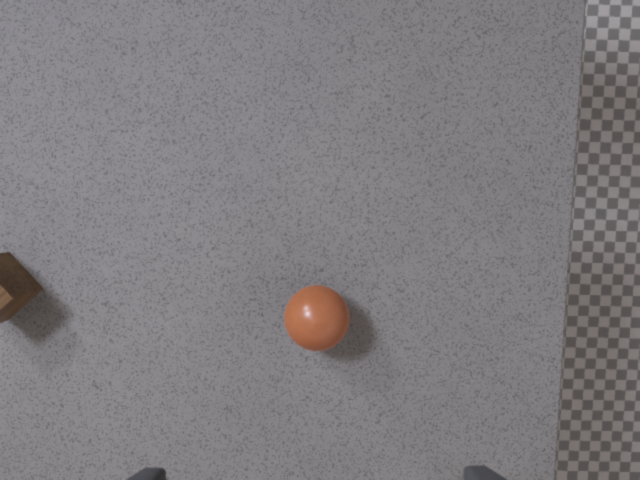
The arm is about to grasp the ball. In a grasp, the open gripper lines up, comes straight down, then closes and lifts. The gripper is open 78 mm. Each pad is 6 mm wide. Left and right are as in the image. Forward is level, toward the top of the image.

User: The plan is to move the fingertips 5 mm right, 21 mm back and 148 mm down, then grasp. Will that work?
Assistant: No.
